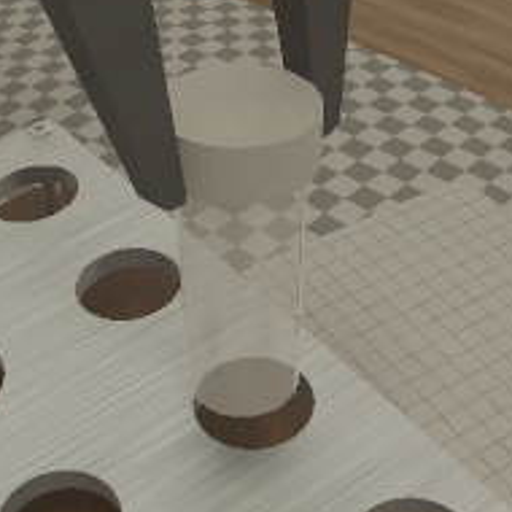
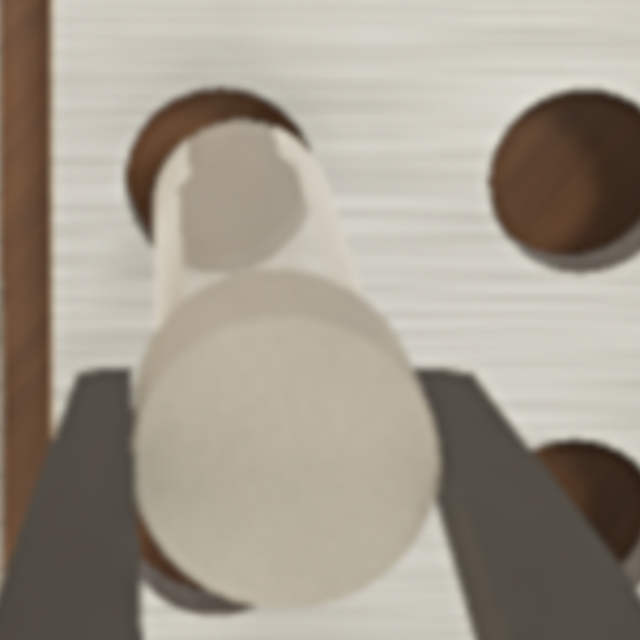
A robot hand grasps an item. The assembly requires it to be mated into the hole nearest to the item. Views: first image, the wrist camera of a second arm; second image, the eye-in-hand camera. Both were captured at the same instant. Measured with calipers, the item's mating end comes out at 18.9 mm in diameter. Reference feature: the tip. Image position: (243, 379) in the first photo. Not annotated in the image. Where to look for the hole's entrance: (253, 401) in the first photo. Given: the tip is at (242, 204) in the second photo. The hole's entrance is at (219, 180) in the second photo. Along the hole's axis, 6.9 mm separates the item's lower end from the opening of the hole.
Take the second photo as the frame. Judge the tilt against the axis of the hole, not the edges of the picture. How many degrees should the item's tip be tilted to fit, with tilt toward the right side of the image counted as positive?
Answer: -2°
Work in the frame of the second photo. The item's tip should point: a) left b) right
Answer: a
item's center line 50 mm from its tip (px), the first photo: (239, 129)
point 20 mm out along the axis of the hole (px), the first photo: (249, 321)
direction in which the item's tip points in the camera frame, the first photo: [-0.01, 0.63, 0.78]
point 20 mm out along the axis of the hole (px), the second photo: (236, 247)
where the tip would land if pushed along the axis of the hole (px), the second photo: (236, 182)
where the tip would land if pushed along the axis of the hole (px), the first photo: (244, 405)
